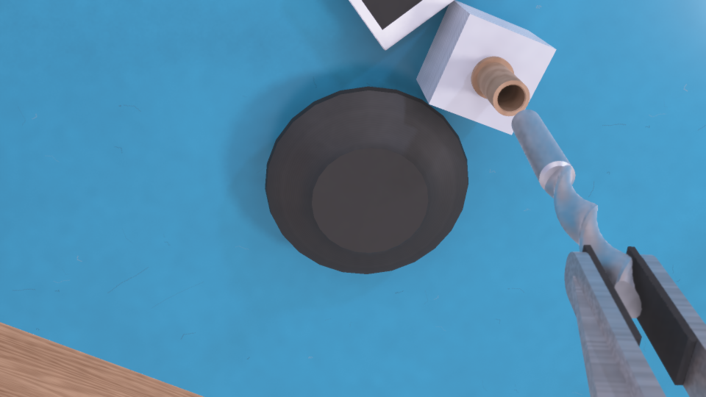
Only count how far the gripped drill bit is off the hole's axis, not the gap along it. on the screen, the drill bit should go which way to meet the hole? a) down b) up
b

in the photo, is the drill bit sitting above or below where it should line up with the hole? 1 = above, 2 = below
2

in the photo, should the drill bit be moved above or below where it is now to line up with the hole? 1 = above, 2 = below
1

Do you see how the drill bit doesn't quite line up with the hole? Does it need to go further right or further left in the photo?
It needs to go further right.

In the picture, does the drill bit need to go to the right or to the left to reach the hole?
It needs to go to the right.

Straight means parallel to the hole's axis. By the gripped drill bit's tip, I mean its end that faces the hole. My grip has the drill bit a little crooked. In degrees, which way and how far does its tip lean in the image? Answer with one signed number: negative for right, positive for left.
-6°

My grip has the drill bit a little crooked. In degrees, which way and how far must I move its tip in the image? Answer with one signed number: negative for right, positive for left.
6°

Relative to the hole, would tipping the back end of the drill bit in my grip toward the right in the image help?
Yes
